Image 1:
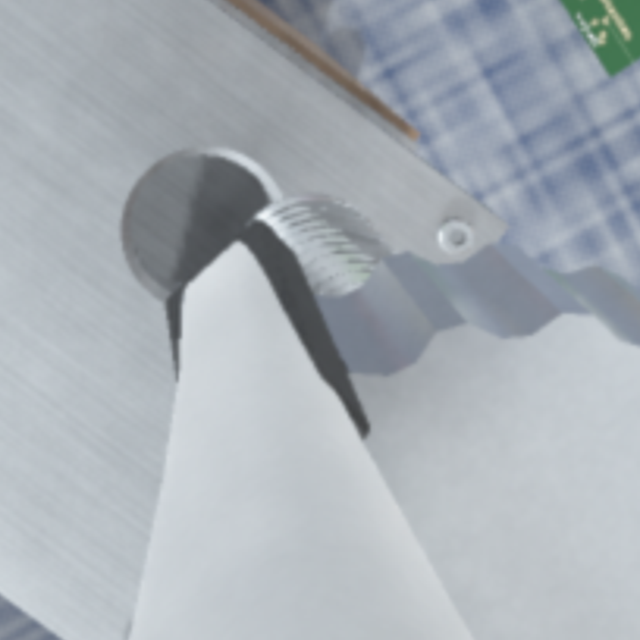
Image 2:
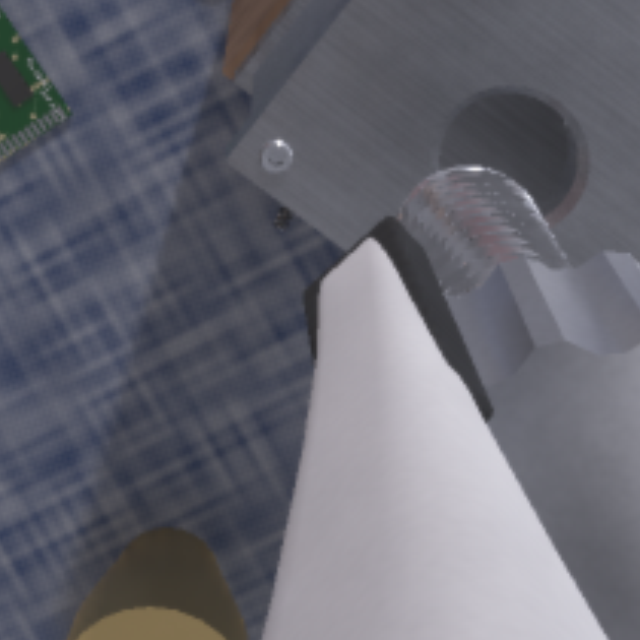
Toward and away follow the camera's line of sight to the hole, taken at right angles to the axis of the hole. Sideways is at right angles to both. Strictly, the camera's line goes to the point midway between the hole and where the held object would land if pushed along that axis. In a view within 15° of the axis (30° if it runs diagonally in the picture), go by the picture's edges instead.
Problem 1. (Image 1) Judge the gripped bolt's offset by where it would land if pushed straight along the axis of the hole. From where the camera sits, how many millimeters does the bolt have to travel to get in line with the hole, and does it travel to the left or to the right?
9.6 mm, to the left

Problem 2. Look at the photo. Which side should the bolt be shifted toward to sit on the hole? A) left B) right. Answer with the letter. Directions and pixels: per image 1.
A
